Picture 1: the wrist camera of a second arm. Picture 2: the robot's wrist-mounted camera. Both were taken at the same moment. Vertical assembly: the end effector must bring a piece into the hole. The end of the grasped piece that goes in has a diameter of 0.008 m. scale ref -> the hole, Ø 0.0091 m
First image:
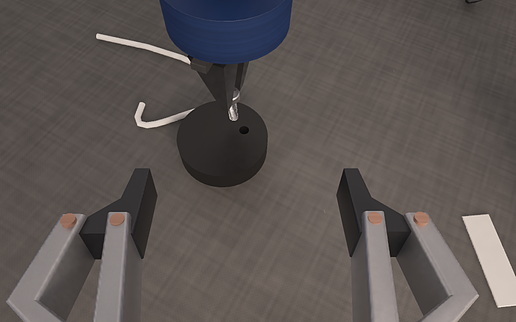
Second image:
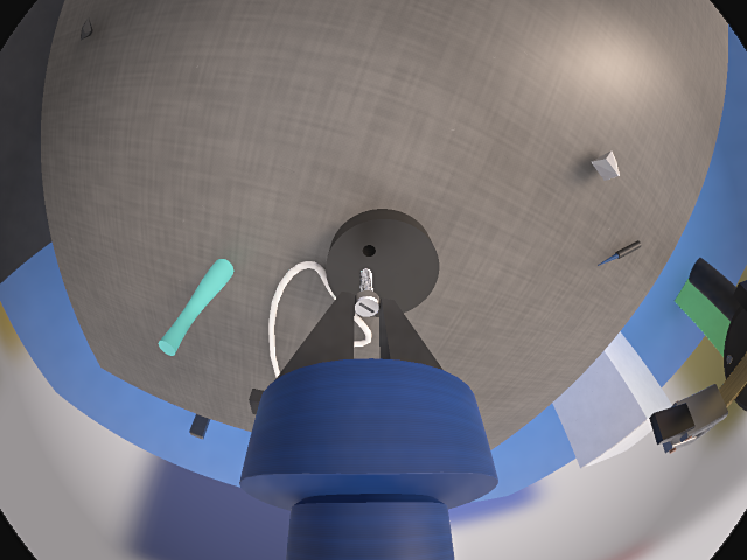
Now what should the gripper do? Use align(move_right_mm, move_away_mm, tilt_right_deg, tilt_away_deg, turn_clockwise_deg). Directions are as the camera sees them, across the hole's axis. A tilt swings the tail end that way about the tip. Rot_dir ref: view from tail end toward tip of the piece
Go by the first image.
align(8.8, -4.4, 3, 0, 0)
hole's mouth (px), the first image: [244, 130]
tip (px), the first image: [233, 117]
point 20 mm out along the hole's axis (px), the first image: [243, 117]
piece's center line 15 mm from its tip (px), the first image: [232, 107]
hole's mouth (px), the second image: [369, 251]
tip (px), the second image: [365, 273]
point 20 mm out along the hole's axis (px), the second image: [369, 265]
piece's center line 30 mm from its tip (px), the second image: [366, 303]
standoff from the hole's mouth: 1.40 cm
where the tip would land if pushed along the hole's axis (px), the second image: [365, 263]
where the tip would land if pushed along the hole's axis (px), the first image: [234, 126]
